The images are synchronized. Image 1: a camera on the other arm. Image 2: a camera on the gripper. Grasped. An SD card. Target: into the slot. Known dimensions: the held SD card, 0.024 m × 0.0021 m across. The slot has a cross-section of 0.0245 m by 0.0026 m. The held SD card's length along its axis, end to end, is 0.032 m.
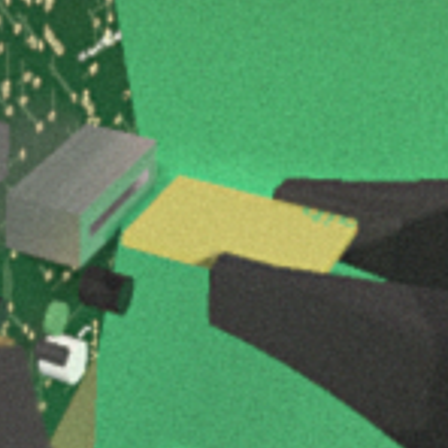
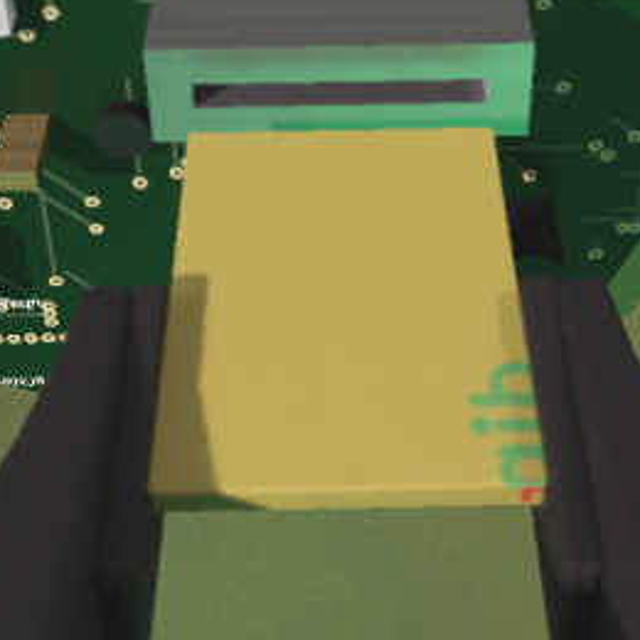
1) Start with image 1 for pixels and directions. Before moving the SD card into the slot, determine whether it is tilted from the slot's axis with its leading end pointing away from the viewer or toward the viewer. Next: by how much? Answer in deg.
0°
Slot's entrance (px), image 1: (119, 201)
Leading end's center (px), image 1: (150, 209)
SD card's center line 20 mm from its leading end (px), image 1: (263, 238)
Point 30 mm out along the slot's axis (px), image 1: (288, 246)
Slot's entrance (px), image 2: (339, 93)
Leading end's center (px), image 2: (340, 138)
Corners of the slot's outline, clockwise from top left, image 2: (191, 84), (488, 78), (486, 103), (193, 108)
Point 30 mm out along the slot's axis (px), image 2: (345, 394)
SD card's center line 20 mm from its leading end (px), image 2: (344, 340)
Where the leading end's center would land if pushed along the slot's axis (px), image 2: (339, 91)
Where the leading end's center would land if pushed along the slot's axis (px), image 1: (119, 200)
